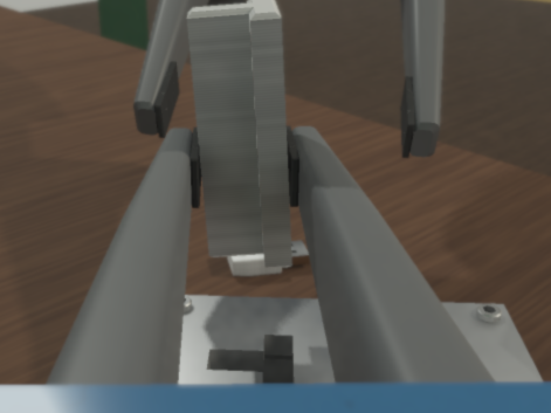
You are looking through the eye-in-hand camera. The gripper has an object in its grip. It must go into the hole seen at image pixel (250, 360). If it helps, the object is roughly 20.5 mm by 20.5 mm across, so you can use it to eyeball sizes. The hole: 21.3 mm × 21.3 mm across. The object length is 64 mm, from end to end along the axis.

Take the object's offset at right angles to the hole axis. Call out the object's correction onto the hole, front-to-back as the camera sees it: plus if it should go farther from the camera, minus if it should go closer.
-16.0 mm
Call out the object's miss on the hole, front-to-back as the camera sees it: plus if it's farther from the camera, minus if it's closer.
+16.0 mm
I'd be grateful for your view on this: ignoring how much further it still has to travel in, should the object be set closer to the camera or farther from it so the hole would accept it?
closer
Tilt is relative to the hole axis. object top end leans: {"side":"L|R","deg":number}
{"side":"L","deg":3}
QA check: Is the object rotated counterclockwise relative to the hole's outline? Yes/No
Yes
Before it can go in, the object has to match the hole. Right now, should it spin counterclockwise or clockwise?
clockwise
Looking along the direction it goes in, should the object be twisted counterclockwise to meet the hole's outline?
No.
